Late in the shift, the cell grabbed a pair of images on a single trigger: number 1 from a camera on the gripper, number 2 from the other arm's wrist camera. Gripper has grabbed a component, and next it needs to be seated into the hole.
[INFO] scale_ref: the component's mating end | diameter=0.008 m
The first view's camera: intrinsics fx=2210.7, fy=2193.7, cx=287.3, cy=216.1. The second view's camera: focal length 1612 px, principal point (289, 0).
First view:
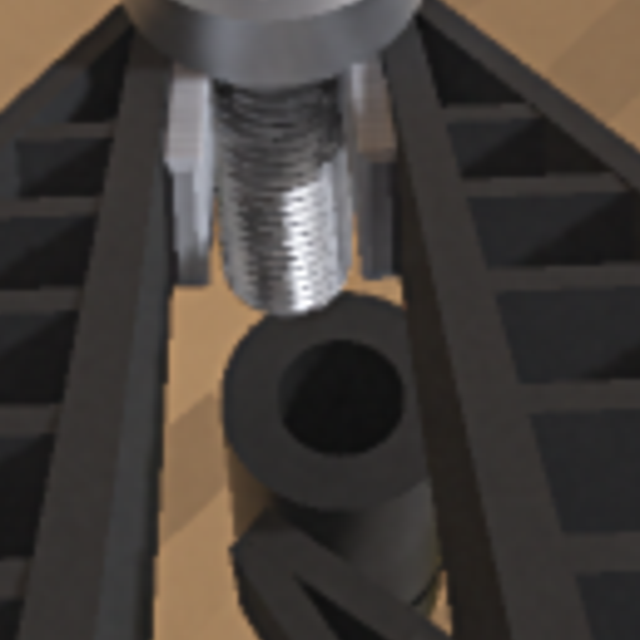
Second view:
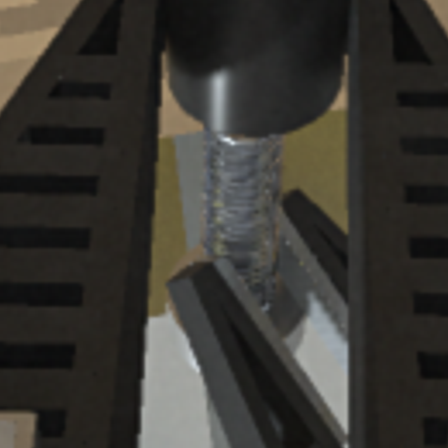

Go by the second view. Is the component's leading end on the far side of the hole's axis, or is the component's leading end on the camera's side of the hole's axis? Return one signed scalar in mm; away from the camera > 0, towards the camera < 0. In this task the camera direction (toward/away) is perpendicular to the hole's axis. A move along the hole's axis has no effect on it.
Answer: 5.0
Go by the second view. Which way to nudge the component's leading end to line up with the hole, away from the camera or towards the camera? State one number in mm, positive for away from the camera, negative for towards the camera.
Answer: -5.0
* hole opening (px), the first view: (340, 397)
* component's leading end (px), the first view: (286, 262)
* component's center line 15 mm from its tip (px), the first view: (280, 129)
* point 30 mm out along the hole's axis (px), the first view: (341, 157)
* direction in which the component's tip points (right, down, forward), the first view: [0.02, 0.51, 0.86]
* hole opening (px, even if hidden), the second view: (255, 69)
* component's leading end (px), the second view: (245, 109)
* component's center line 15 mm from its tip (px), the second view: (241, 205)
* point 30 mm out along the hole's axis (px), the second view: (249, 270)
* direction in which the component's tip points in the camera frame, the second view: [0.05, -0.69, -0.72]
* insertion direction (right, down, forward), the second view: [0.03, -0.70, -0.71]
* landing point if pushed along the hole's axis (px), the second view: (247, 27)
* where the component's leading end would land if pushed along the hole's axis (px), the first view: (289, 343)
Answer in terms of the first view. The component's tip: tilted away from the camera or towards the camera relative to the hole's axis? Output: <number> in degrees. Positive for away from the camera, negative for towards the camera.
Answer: -1
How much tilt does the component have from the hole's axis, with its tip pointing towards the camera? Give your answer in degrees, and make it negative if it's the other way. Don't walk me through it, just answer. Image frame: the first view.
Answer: 1
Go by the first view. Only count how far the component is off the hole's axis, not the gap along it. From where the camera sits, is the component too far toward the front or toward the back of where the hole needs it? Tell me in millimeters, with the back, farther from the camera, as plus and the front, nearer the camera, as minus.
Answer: +3.9 mm
